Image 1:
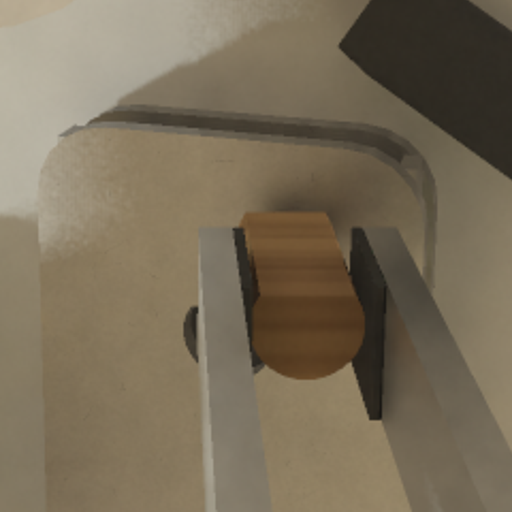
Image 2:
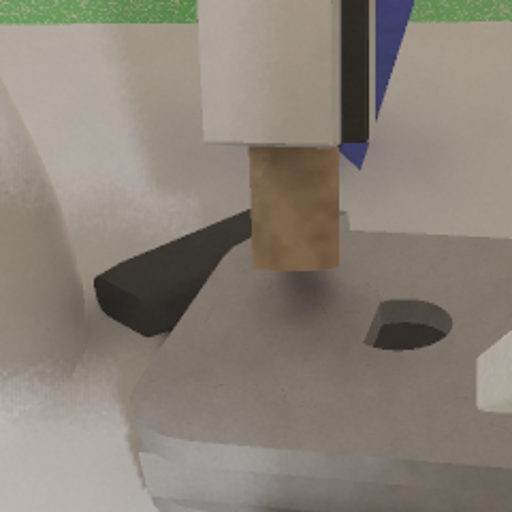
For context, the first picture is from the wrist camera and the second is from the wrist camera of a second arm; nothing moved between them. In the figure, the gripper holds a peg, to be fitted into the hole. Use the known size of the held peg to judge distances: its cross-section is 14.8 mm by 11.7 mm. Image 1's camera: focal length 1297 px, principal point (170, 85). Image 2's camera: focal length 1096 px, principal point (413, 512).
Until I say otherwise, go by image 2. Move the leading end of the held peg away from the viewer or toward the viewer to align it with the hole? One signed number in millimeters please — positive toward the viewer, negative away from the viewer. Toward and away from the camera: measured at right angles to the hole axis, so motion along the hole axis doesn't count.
14.5
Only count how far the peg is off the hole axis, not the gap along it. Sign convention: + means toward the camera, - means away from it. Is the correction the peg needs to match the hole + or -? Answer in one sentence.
The correction is +.
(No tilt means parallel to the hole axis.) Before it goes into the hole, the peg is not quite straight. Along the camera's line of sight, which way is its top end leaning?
Away from the camera
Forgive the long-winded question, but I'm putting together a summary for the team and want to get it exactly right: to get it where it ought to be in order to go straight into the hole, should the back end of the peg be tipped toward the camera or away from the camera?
Toward
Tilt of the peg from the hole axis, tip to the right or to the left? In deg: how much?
Left, 4°
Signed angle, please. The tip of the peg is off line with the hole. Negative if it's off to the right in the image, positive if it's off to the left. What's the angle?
4°
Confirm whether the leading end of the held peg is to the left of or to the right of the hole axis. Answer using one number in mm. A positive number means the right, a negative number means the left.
-15.8
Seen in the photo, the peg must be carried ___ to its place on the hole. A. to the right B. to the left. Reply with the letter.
A
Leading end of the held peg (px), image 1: (285, 238)
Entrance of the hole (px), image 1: (228, 336)
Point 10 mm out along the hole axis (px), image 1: (210, 362)
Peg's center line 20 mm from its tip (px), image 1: (297, 288)
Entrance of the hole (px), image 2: (401, 323)
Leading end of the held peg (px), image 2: (291, 264)
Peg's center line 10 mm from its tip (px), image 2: (290, 197)
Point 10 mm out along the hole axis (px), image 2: (398, 261)
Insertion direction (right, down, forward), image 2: [0.03, 0.78, 0.63]
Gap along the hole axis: 3.5 mm
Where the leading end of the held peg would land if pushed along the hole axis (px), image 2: (293, 284)
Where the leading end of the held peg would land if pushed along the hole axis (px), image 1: (290, 231)
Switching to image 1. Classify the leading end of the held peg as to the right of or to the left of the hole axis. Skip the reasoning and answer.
Right
